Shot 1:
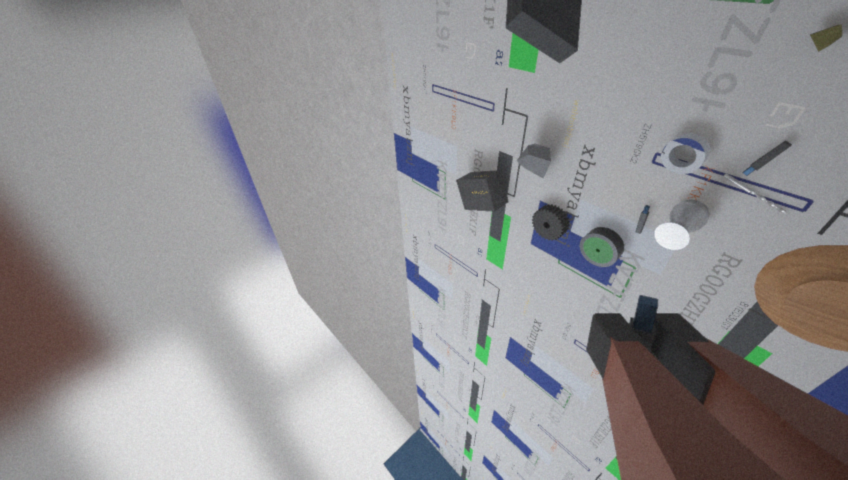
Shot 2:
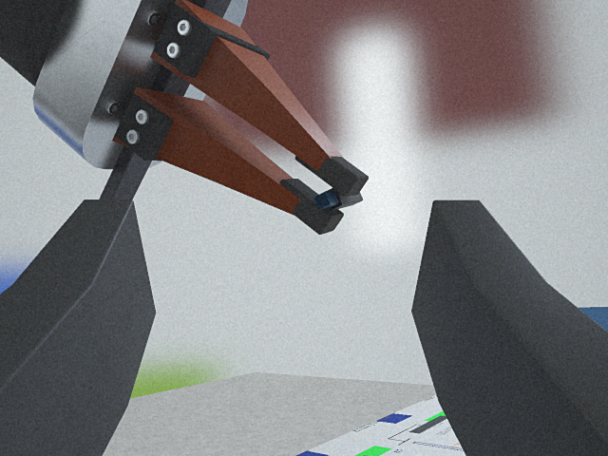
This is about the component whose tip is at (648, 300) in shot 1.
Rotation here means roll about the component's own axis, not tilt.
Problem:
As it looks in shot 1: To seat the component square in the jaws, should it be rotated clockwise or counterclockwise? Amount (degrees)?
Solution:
30.5° counterclockwise

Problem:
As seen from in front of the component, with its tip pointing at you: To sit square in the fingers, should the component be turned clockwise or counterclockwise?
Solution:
counterclockwise

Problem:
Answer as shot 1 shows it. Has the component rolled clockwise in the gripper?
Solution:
yes

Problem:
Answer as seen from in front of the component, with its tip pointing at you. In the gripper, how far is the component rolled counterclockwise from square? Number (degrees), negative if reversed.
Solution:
-30.5
